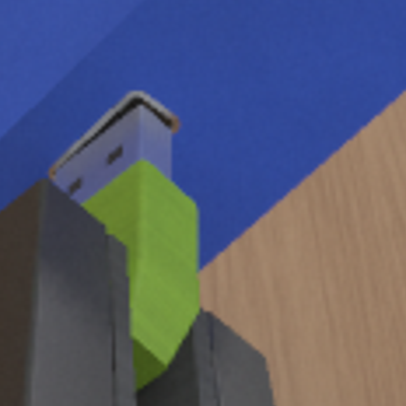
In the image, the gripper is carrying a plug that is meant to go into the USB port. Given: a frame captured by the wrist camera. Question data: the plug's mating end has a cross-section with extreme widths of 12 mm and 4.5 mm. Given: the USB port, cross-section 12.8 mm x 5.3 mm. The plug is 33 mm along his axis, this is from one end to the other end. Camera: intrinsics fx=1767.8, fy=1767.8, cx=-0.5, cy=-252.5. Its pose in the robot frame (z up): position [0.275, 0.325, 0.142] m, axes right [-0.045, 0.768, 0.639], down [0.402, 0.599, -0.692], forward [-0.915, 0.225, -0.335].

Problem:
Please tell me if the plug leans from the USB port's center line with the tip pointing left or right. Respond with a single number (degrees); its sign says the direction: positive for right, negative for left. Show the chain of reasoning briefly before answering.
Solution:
Tip at (113, 150)
10 mm back along its center line: (110, 213)
If it were straight, that would be at (114, 215)
The difference has a component of 4.4 px left
At about 10.67 px/mm, that's 4.4 / 10.67 = 0.4 mm
Its tail end leans asin(0.4 / 10) = 2° that way, so its tip points right
So: +2
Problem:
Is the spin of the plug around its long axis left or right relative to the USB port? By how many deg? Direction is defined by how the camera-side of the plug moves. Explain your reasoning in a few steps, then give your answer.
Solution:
Across its tip, its midline runs from (97, 136) to (128, 165)
Matched to the USB port, that would run from (95, 137) to (130, 164)
So it's rolled about 5° right
So: 5 deg right
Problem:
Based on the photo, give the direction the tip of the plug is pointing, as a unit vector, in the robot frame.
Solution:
[-1.00, 0.05, 0.01]
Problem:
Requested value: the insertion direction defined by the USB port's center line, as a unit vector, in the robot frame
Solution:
[-1.00, 0.00, 0.00]
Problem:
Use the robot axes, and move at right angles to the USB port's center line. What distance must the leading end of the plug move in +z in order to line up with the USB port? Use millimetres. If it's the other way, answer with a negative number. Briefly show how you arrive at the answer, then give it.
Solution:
Move right ≈ 0.0 mm, along [0.00, 0.74, 0.67]
Move away from the camera ≈ -0.1 mm, along [0.00, 0.67, -0.74]
z: 0.0 × 0.67 + -0.1 × -0.74 = 0.1 mm
So: +0.1
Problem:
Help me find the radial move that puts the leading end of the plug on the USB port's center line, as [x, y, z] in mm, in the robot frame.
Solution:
[0.0, 0.0, 0.1]
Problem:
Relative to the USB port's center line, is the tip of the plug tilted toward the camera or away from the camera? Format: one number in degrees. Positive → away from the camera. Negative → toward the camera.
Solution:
+2
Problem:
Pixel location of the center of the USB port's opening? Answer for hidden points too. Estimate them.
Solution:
(113, 148)
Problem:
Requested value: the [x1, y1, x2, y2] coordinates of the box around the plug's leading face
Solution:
[54, 101, 172, 198]
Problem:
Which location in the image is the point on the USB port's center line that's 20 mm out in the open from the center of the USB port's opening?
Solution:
(116, 285)
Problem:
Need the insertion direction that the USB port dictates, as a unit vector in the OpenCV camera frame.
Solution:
[0.05, -0.40, 0.91]
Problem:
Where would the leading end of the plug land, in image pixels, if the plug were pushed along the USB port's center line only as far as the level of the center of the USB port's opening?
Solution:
(113, 149)
